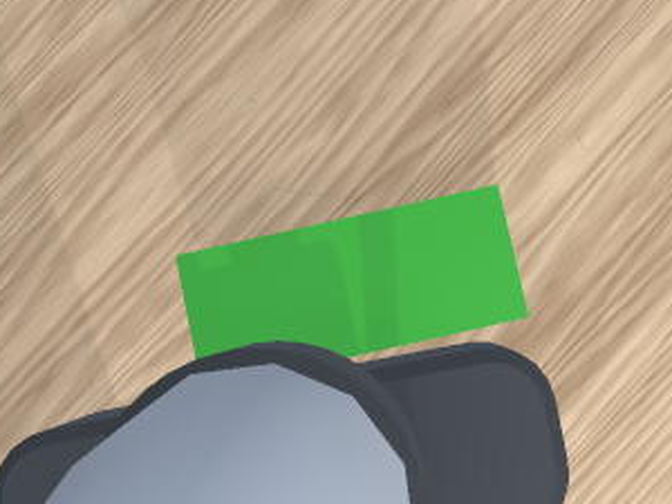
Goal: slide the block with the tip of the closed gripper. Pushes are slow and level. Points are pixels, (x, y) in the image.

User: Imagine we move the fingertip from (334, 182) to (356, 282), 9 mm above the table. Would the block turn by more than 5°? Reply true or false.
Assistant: false
